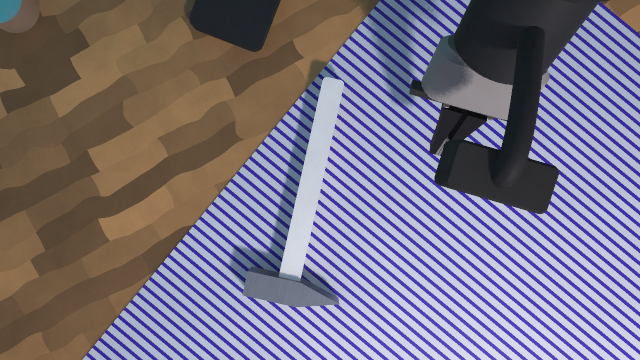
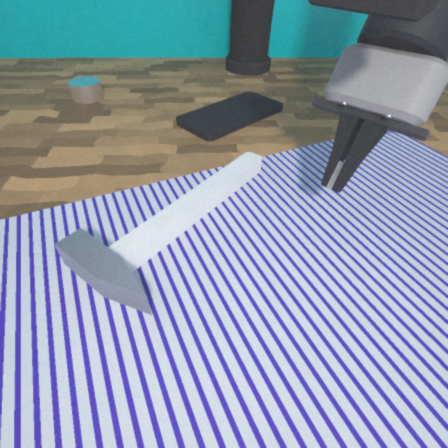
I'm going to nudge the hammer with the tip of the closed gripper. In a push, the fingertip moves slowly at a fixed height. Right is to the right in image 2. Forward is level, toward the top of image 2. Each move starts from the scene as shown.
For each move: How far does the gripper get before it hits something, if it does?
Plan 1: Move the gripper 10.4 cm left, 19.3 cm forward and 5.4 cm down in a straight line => About 10.0 cm
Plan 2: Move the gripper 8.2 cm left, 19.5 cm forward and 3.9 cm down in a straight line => About 19.4 cm
